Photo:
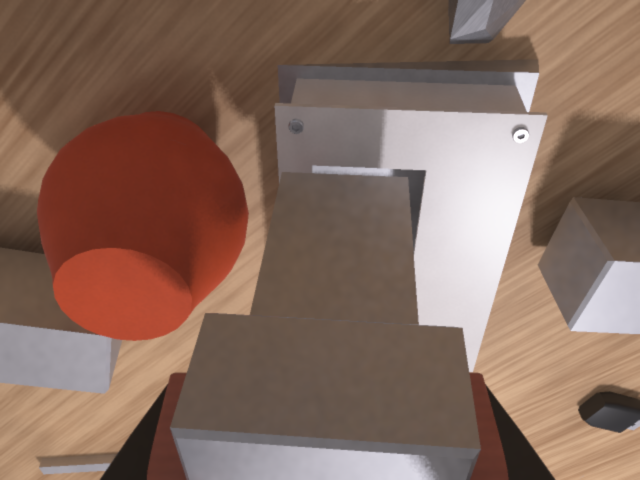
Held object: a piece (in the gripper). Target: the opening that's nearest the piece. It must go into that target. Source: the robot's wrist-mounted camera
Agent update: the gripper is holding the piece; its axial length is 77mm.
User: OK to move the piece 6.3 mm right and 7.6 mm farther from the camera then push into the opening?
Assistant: Yes. It's already straight, so go ahead.
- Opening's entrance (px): (365, 213)
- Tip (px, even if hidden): (343, 220)
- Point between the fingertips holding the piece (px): (326, 391)
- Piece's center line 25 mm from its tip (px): (338, 287)
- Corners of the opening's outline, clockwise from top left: (311, 165), (426, 170), (414, 255), (312, 250)
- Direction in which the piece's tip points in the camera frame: [0.08, -0.65, 0.75]
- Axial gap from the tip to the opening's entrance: 13.4 mm
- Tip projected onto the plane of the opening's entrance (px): (345, 191)
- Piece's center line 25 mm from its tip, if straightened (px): (338, 287)
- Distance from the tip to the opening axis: 9.8 mm
